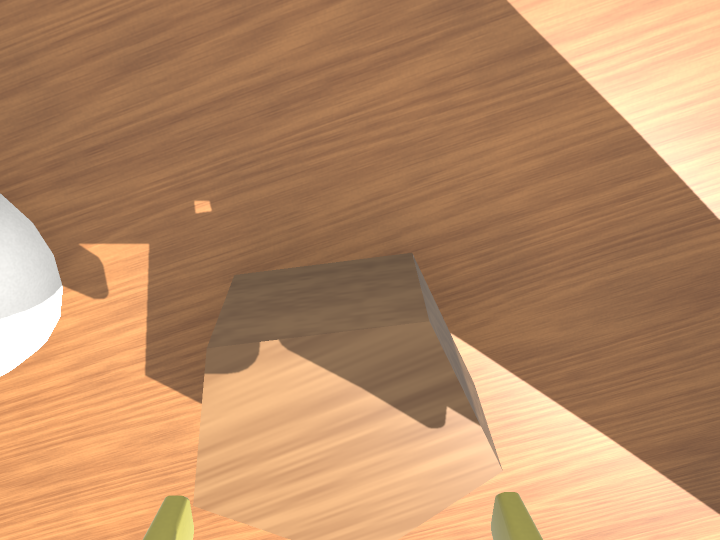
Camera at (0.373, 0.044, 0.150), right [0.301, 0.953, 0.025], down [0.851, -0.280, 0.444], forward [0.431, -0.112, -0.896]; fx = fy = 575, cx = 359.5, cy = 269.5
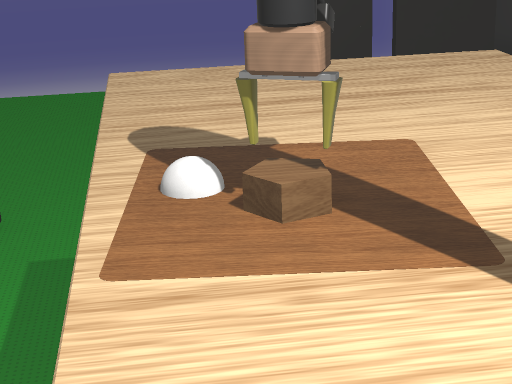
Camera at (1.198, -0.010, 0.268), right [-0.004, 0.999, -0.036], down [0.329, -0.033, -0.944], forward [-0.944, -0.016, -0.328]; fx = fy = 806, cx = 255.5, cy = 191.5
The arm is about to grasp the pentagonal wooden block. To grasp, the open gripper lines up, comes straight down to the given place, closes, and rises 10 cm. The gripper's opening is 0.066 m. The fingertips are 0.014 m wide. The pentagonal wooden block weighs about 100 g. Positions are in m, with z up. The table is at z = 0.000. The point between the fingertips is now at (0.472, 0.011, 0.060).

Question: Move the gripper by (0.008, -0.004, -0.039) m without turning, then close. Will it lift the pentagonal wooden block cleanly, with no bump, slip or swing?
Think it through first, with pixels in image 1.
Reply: Open fingertips: (221, 422) and (451, 420)
Their height above the table: 0.021 m
Way in: a finger hits the pentagonal wooden block at (465, 478).
Answer: No
